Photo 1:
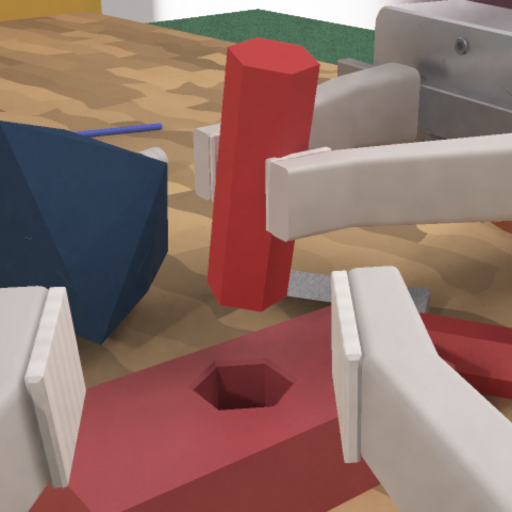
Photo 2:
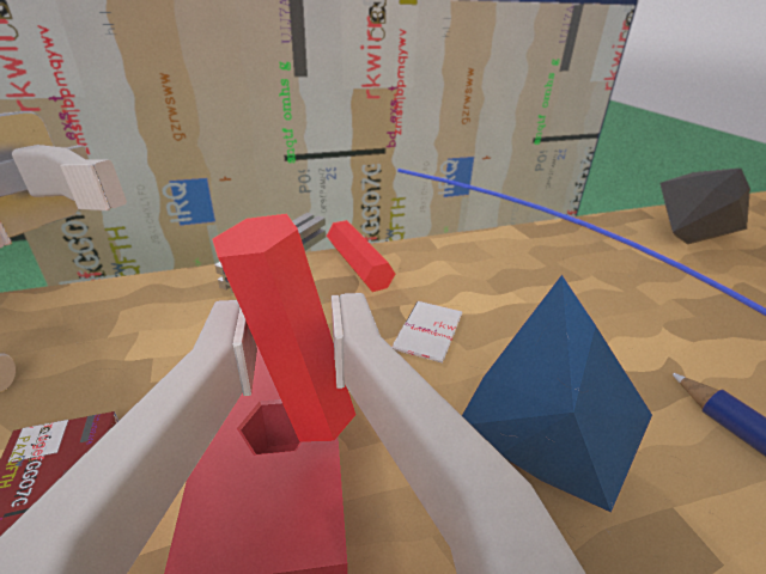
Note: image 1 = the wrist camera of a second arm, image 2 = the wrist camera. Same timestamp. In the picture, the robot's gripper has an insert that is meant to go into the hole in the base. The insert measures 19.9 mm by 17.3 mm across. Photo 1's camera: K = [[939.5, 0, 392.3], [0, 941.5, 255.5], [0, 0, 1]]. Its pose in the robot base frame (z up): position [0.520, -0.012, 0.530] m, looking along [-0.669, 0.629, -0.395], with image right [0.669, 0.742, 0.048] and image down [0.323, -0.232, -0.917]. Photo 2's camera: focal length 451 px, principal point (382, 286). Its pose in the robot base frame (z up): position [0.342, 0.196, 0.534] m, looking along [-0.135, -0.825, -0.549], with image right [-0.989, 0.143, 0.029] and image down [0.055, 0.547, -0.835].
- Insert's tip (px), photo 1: (247, 288)
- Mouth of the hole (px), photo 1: (243, 382)
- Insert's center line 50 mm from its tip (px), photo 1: (268, 101)
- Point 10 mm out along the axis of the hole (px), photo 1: (243, 345)
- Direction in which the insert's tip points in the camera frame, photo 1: [-0.18, 0.83, 0.53]
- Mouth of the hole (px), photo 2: (276, 424)
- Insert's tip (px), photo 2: (322, 416)
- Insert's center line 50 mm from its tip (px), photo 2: (269, 274)
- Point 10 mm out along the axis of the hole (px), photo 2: (273, 403)
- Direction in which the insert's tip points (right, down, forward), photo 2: [0.17, 0.81, 0.56]
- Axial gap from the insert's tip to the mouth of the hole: 15 mm
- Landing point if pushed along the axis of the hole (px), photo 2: (325, 449)
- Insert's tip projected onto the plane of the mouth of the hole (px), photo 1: (247, 343)
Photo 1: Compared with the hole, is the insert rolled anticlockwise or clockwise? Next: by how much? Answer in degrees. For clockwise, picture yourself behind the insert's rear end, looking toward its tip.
Clockwise, 13.6°
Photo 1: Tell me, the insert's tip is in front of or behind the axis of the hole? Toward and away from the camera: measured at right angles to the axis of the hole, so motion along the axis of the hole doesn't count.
Behind
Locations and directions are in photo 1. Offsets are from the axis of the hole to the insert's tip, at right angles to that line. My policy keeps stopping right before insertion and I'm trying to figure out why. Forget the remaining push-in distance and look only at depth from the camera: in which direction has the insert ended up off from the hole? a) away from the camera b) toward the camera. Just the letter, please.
a
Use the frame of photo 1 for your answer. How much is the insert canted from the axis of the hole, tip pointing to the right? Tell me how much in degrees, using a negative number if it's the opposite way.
-6.0
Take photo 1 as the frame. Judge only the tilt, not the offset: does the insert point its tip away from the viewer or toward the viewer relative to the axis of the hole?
Away
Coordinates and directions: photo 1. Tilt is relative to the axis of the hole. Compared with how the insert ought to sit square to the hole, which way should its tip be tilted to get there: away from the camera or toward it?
Toward it
